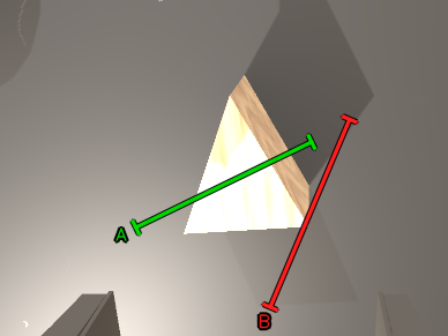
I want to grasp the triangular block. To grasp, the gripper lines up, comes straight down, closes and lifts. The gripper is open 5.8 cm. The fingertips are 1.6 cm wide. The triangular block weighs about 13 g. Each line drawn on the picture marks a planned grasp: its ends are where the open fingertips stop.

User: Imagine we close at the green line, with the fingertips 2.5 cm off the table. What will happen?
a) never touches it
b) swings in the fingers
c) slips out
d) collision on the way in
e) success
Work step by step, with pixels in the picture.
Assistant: Open fingertips: [135, 227] and [311, 141]
Way in: clear.
The fingers overlap it by 0.9 cm from their tips.
Width at the pads: 3.1 cm
Once gripped, the pads press on it head-on.
Weight: about 13 g
Center of mass: [247, 169], 0.4 cm horizontally from the middle of where it's gripped
The pads can hold that.
Answer: e
